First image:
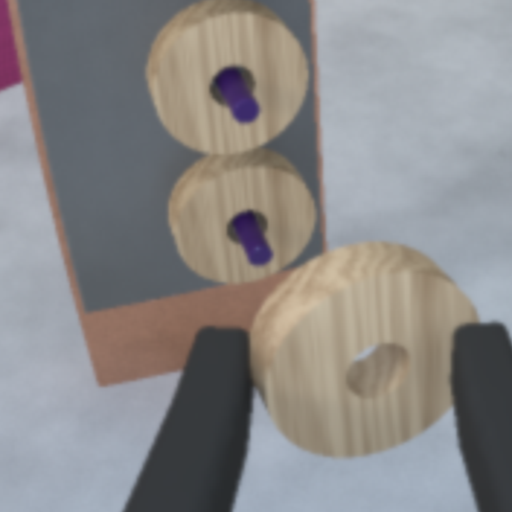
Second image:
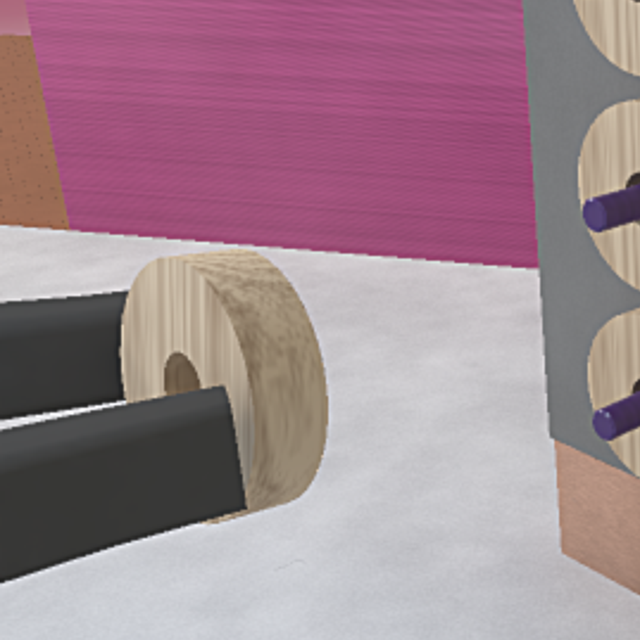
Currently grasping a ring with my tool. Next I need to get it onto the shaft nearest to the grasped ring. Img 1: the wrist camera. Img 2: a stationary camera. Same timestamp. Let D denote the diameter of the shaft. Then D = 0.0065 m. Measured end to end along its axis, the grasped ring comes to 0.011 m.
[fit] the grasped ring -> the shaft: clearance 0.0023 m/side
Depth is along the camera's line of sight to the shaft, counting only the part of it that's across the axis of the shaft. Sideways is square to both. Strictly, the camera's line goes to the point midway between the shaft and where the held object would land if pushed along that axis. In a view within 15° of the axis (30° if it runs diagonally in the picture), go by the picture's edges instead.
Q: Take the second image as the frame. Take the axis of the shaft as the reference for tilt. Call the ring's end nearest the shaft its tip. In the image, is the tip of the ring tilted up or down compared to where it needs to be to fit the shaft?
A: down
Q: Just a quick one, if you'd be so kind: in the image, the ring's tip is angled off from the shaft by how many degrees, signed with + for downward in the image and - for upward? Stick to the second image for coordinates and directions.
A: +7°
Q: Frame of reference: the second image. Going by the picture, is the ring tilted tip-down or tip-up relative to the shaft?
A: tip-down
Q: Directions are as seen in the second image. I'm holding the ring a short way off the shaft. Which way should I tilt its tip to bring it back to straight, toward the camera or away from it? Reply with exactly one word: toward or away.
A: toward
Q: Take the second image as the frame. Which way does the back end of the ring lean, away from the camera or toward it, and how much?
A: Toward the camera, 4 degrees.
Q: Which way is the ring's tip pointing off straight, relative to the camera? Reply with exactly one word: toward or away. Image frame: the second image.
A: away
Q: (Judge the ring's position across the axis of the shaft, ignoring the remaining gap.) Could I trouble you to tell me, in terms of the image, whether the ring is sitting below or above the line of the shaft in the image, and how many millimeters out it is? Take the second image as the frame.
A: Below, 8.5 mm
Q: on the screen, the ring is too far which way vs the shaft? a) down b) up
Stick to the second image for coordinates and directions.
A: a
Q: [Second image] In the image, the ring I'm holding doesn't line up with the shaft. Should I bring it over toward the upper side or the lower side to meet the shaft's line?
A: upper
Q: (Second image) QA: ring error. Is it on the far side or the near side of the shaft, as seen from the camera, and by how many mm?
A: Far side, 3.8 mm
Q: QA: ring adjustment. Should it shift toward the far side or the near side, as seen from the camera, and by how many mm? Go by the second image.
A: Near side, 3.8 mm
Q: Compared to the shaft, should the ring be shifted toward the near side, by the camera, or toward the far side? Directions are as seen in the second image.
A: Toward the near side, 3.8 mm.
